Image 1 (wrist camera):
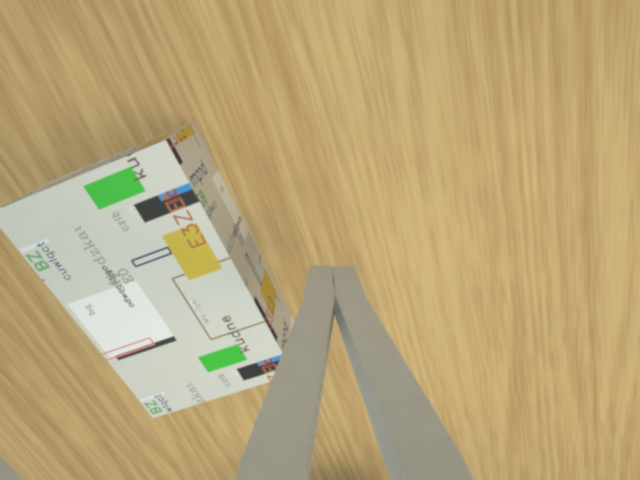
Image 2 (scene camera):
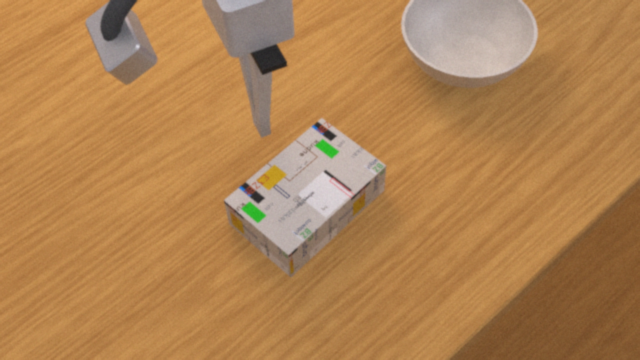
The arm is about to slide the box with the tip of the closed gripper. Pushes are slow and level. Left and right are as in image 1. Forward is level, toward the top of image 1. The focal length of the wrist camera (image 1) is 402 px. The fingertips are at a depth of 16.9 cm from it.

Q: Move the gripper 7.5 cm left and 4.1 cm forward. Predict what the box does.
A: It slides, and turns counterclockwise by about 25° (seen from above).

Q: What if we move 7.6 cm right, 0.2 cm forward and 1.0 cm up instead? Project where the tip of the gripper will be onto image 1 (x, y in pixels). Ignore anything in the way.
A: (522, 282)

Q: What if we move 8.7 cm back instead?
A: (329, 421)

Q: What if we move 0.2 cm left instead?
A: (326, 275)

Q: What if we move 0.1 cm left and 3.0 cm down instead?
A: (326, 244)

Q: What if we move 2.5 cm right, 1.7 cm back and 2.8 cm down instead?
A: (377, 275)

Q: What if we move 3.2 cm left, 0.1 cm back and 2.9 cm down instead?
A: (263, 247)

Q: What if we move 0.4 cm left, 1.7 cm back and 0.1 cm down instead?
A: (321, 308)
